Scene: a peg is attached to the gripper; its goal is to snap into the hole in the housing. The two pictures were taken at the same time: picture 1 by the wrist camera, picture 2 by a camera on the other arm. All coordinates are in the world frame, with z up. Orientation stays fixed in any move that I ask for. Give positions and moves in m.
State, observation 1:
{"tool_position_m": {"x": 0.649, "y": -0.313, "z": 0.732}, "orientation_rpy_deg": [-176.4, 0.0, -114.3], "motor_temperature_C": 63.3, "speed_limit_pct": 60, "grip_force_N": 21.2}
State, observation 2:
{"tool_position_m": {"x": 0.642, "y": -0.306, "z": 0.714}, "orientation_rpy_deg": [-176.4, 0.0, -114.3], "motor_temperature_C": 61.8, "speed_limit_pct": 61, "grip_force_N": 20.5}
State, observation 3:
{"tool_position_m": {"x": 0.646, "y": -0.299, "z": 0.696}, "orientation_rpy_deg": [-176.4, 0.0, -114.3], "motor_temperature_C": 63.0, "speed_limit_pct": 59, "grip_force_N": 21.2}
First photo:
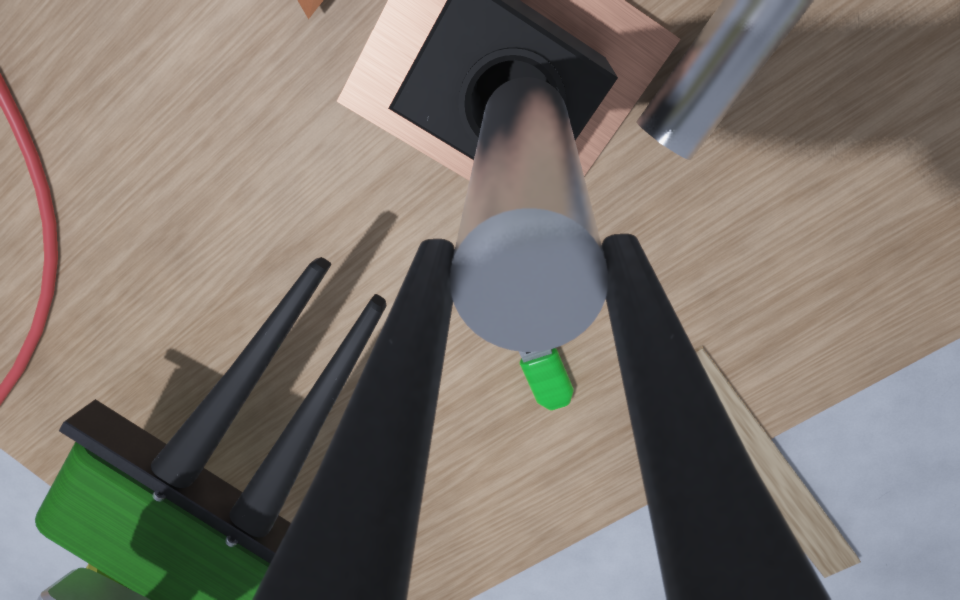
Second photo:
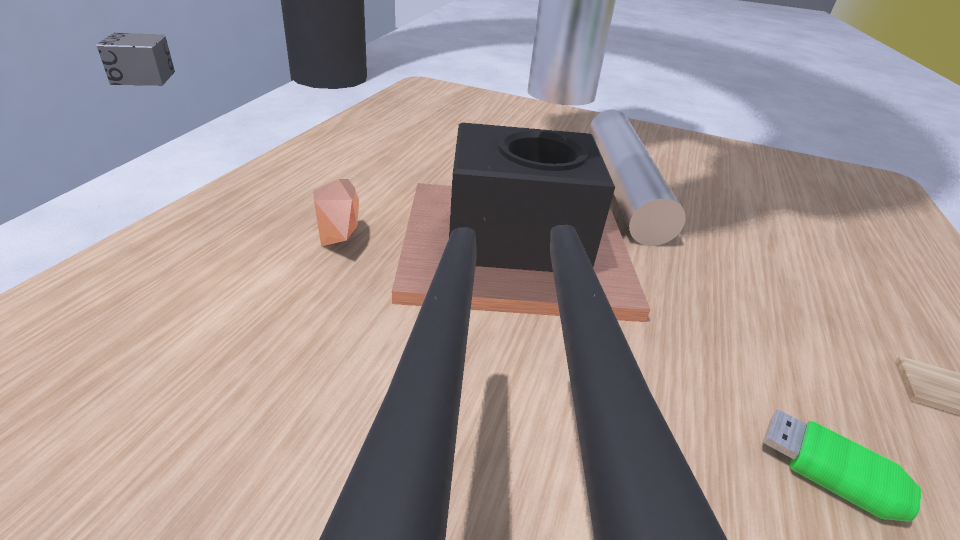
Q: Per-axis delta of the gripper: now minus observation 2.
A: {"x": 0.004, "y": 0.007, "z": -0.018}

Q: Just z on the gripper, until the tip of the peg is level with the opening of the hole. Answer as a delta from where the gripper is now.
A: {"x": 0.000, "y": 0.000, "z": -0.021}
